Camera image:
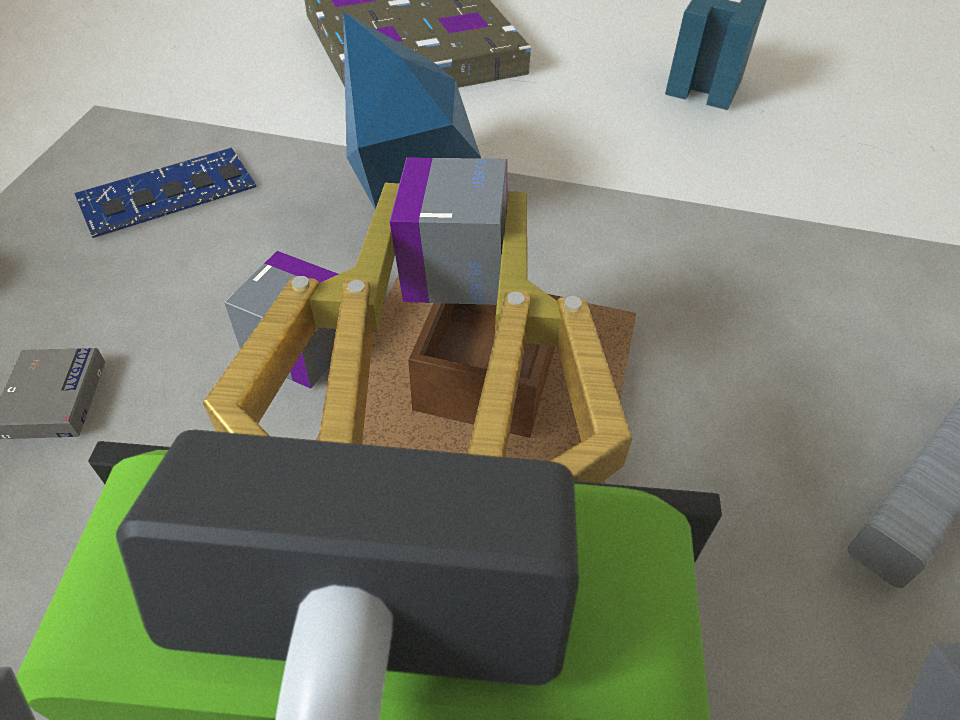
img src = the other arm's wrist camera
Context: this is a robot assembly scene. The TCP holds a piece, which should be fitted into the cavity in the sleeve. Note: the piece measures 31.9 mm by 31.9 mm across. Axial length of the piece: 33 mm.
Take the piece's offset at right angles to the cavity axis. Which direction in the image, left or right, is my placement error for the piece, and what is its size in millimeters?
Left, 10.9 mm
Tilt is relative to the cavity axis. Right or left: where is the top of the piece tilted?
left
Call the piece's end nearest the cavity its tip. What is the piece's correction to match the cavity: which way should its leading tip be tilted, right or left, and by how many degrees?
Left, 4 degrees
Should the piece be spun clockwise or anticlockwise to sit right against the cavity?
clockwise
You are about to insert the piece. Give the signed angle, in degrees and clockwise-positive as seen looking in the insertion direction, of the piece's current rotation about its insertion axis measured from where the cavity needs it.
-10°
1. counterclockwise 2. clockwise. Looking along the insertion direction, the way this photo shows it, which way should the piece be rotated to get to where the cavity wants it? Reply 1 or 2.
2
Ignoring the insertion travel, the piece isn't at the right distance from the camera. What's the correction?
Bring it closer to the camera.
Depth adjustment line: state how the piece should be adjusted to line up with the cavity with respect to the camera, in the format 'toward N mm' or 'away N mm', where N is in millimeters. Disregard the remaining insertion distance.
toward 4.6 mm
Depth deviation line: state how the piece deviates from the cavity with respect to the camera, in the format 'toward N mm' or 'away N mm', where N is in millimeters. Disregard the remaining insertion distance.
away 4.6 mm
